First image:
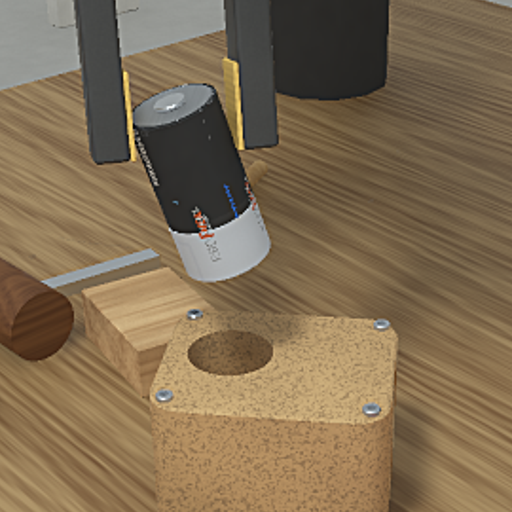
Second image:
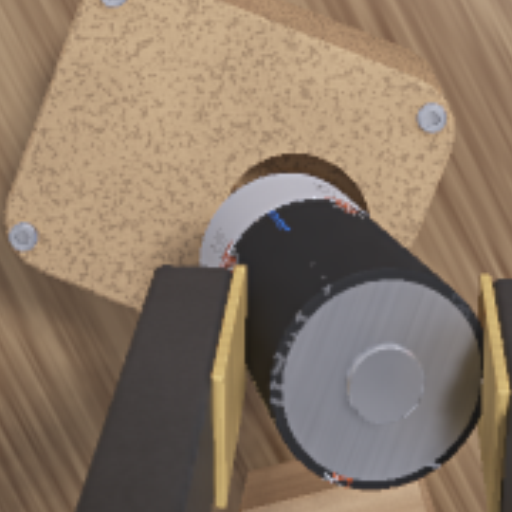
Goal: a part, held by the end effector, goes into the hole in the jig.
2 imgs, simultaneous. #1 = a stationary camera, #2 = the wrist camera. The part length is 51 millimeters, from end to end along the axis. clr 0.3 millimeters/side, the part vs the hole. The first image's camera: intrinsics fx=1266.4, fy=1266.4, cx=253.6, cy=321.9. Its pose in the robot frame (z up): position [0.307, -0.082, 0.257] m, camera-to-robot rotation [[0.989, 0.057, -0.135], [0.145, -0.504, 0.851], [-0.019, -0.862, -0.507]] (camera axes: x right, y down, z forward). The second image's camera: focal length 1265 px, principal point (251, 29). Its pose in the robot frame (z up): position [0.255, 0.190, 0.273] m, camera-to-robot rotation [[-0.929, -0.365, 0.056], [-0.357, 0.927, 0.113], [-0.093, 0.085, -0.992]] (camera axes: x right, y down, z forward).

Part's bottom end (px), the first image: (228, 256)
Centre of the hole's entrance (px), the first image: (230, 352)
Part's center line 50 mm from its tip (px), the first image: (170, 105)
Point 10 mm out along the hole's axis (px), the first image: (229, 324)
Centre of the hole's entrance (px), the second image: (296, 226)
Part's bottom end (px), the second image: (284, 257)
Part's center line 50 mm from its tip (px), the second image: (383, 381)
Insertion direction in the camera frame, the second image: [0.09, -0.08, 0.99]
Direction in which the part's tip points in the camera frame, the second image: [-0.20, -0.10, 0.97]
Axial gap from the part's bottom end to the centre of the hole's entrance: 35 mm
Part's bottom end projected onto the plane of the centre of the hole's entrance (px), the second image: (297, 205)
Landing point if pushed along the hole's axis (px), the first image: (232, 358)
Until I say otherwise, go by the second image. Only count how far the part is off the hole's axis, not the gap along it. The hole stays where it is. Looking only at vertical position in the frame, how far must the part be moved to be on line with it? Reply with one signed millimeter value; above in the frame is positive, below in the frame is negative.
-4 mm
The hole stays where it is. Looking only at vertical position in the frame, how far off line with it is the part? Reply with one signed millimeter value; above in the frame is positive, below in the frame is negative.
+4 mm
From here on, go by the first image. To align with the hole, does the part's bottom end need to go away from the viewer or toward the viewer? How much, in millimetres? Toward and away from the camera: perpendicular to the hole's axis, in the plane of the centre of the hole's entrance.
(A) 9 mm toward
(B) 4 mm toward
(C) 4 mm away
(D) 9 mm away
C
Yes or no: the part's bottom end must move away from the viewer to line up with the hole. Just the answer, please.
Yes
